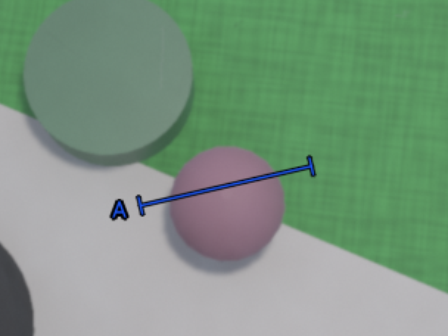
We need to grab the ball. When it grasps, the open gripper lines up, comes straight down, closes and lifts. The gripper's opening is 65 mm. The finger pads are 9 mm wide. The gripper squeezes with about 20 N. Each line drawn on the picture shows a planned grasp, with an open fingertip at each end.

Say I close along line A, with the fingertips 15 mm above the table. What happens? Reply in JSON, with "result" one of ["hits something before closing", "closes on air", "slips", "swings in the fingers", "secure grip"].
{"result": "secure grip"}
